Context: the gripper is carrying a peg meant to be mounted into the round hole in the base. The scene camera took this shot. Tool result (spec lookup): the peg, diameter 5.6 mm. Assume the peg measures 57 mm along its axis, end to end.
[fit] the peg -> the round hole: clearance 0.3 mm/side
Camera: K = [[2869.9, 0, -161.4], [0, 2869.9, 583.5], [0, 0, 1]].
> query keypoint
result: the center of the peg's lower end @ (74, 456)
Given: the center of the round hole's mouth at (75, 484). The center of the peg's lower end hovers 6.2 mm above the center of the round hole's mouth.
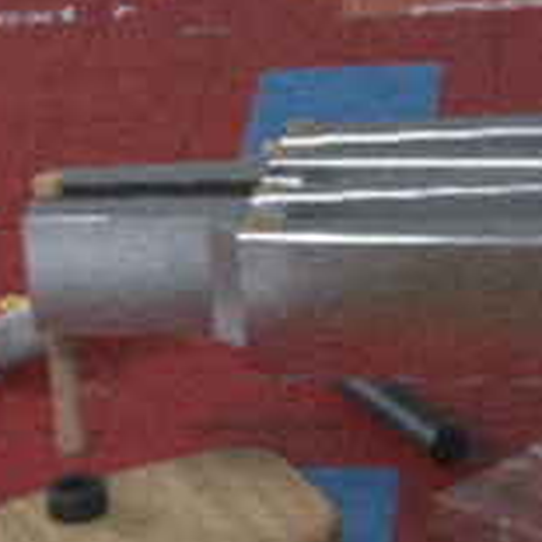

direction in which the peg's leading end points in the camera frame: [0.12, 0.88, 0.46]
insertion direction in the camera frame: [0.12, 0.88, 0.46]
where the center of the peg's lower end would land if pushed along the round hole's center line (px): (76, 485)
